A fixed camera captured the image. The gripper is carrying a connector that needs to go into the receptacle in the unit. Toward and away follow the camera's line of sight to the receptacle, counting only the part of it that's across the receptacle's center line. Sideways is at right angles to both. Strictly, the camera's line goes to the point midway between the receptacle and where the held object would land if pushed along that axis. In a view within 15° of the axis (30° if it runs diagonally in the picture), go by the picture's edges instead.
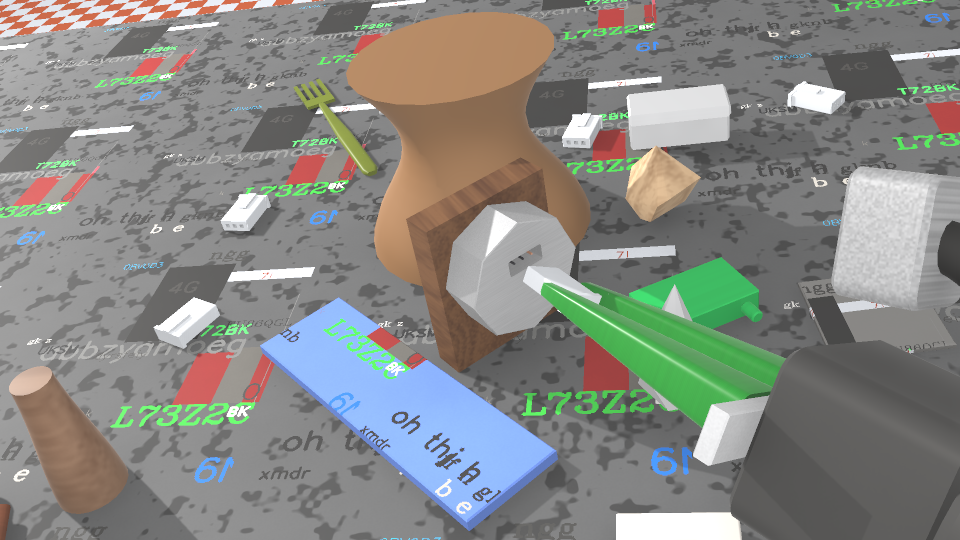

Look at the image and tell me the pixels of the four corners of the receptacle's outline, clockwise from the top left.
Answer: (508, 262), (540, 243), (542, 258), (510, 277)
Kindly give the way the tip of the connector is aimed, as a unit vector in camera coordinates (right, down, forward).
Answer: [-0.54, -0.42, 0.73]
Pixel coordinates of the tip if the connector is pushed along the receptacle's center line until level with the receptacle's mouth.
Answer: (526, 266)
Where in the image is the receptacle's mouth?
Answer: (525, 260)
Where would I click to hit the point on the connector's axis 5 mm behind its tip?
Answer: (548, 280)
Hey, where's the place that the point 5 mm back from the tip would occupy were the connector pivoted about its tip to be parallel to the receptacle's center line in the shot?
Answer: (549, 279)
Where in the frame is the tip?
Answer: (540, 274)
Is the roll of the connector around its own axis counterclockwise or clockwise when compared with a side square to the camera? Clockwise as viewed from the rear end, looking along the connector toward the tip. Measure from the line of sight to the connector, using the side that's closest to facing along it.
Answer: Counterclockwise
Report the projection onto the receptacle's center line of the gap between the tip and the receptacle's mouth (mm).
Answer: 8 mm
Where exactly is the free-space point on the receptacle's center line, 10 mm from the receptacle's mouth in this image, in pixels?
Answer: (542, 271)
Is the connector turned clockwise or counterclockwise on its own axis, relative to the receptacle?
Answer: Clockwise
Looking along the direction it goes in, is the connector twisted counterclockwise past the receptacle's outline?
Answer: No.
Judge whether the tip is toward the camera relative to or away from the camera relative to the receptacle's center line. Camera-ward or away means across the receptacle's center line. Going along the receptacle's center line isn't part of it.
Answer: Away
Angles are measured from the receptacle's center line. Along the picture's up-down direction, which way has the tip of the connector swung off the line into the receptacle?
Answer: Upward
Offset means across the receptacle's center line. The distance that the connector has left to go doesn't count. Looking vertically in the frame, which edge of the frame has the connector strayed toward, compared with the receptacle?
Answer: The bottom edge
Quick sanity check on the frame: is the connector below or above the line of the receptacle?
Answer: Below
